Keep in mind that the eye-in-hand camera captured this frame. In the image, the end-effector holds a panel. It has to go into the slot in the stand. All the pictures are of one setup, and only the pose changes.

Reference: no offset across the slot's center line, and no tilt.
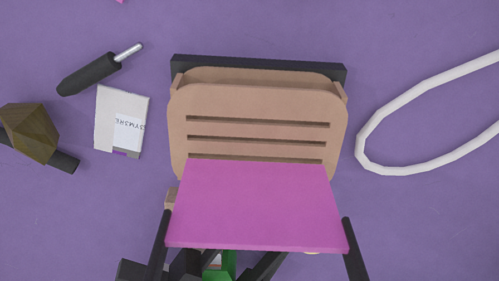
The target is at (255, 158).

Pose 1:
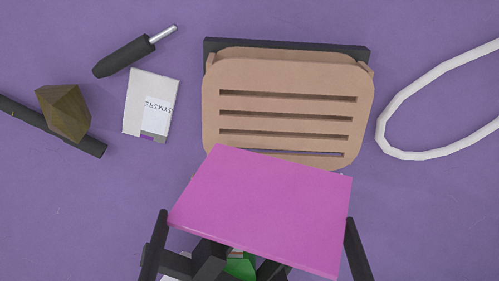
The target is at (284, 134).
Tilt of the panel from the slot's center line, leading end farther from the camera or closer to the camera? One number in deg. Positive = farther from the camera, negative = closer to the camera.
-6
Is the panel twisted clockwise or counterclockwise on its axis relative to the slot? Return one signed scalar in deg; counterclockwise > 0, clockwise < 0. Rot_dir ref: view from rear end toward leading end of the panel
0
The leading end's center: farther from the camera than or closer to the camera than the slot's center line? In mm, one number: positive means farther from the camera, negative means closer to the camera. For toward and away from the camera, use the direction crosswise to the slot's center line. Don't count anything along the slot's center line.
+4.2
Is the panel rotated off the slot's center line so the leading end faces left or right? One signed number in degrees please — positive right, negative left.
+21
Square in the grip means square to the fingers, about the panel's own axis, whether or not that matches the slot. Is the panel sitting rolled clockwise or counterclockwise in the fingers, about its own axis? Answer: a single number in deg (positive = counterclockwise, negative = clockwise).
+2
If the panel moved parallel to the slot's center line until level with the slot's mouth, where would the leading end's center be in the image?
(277, 142)

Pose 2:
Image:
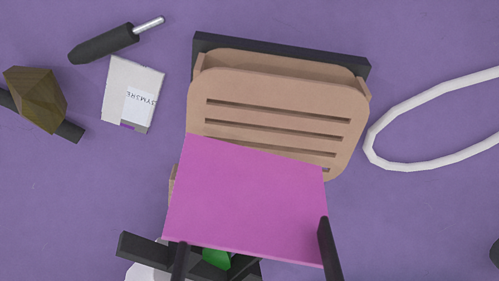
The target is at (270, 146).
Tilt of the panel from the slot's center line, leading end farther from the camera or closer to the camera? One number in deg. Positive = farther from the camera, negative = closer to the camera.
-8
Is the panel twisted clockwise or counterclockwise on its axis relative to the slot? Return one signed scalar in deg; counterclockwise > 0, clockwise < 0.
-10
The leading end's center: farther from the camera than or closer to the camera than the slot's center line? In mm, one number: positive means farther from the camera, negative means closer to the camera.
-4.4
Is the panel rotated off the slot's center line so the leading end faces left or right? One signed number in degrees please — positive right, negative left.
+2
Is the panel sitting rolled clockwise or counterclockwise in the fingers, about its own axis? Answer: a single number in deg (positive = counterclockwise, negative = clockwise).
-16
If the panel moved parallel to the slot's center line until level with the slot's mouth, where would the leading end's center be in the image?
(256, 140)

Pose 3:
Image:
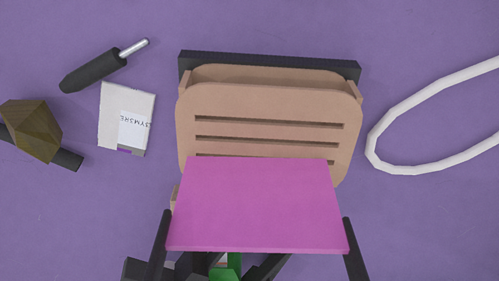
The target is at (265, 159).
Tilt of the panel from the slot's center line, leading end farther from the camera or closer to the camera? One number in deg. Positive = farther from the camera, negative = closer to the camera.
-2
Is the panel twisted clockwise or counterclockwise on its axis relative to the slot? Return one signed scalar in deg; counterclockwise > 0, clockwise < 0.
+3
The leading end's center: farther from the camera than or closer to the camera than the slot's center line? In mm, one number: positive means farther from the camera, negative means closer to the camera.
-0.5
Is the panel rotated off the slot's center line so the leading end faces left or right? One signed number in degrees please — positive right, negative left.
+1
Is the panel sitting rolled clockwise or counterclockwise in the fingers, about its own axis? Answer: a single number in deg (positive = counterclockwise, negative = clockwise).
+2
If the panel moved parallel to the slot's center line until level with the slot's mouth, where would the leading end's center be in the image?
(256, 158)

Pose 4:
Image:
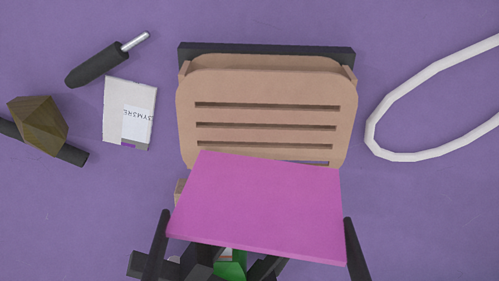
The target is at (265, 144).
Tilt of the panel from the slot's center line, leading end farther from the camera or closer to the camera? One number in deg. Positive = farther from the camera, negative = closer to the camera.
-3
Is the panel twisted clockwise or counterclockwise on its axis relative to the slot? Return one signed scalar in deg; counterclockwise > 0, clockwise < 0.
-2
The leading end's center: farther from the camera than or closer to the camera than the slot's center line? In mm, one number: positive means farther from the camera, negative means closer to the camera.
+4.6
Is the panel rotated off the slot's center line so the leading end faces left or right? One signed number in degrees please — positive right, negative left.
+9
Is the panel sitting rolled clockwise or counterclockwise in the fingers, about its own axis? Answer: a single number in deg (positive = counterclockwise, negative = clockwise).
0
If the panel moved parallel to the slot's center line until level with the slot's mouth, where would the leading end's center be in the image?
(267, 152)

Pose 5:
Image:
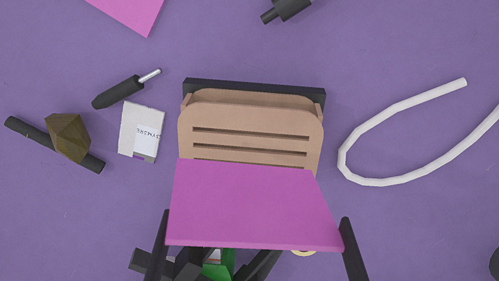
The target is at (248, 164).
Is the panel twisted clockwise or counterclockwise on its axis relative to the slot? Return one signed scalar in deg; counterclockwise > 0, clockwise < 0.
-7
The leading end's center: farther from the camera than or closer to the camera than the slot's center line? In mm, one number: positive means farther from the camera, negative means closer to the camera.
-21.5
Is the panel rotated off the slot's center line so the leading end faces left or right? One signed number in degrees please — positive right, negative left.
-10
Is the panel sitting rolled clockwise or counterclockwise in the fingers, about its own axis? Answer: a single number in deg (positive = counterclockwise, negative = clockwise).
-7
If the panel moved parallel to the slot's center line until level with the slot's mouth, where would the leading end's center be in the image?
(250, 134)
